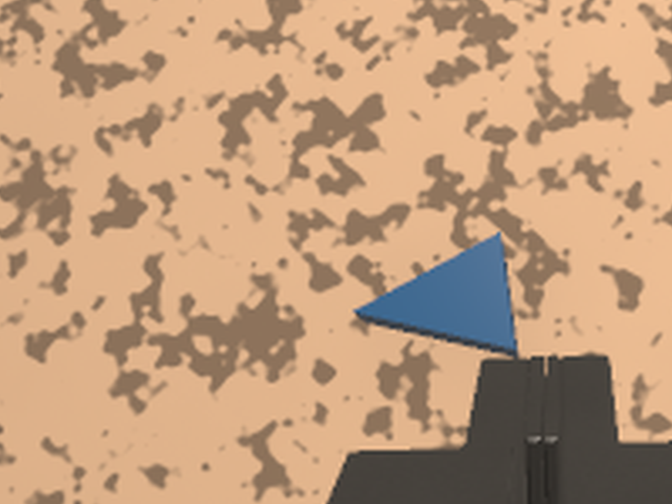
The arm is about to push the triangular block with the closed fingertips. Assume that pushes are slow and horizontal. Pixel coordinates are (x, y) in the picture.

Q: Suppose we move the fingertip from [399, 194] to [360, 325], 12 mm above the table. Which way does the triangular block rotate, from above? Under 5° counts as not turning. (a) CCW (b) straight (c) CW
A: a
